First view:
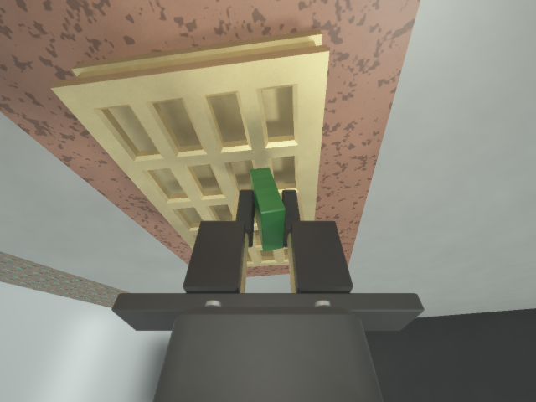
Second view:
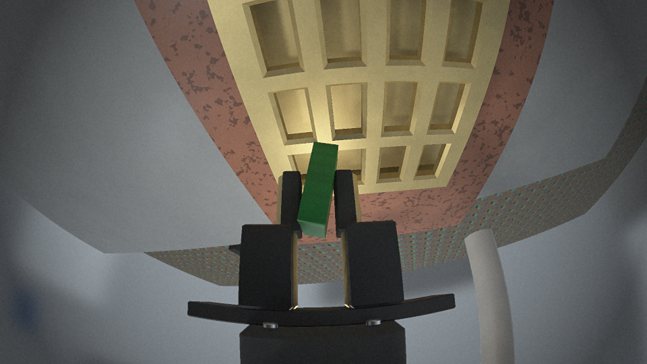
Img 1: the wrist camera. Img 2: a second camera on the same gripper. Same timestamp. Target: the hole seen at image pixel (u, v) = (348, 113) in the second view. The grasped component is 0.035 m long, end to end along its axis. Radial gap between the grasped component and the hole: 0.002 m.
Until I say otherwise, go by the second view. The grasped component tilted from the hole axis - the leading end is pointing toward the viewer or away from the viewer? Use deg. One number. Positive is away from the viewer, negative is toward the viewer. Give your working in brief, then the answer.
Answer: If it were straight, the grasped component would be seen about 48° from end-on
It's seen about 61° from end-on
Its back end leans 61 - 48 = 13° away from the viewer, so its leading end points toward the viewer
So: -13
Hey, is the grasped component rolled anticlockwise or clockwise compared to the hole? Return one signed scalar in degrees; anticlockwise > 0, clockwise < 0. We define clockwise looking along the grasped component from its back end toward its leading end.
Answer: -7
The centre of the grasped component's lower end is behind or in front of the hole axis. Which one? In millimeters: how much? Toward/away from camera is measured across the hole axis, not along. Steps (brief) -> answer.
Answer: The second view: leading end at [326, 158], hole at [348, 113]
The first view: leading end at [260, 187], hole at [244, 180]
Let g be the gap along the axis, d the offset away from the second view's camera, and s the offset to the right in the second view
s ≈ -12.2 mm
In the second view it looks 18.9 mm out along the axis: 0.61 g + 0.79 d + 0.07 s = 18.9
In the first view it looks 3.7 mm out along the axis: 0.75 g - 0.65 d + 0.15 s = 3.7
Solving: g = 17.4 mm, d = 11.6 mm
So: behind, 11.6 mm
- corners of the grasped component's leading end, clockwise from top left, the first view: [249, 169], [269, 166], [269, 203], [252, 206]
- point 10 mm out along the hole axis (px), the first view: [243, 191]
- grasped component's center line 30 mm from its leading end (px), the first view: [271, 224]
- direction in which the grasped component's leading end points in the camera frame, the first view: [-0.20, -0.63, 0.75]
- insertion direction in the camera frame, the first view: [-0.02, -0.80, 0.60]
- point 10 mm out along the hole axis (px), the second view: [350, 127]
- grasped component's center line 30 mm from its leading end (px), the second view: [314, 219]
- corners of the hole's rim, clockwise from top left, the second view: [330, 88], [363, 86], [362, 135], [335, 137]
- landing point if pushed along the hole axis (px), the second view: [325, 133]
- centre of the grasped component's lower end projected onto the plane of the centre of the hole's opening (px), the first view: [260, 166]
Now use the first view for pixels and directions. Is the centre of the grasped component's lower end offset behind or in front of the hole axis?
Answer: in front
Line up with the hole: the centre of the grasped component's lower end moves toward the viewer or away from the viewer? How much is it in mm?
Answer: away, 13.6 mm
